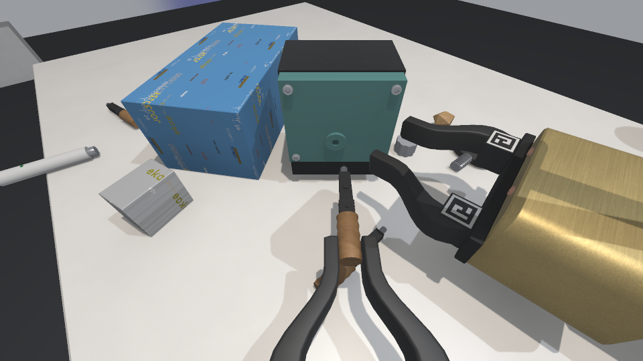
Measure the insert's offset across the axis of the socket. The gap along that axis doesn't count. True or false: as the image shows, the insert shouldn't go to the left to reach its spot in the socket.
False
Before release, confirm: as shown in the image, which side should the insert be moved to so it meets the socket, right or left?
Left
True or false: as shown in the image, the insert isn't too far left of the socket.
True
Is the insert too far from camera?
Yes
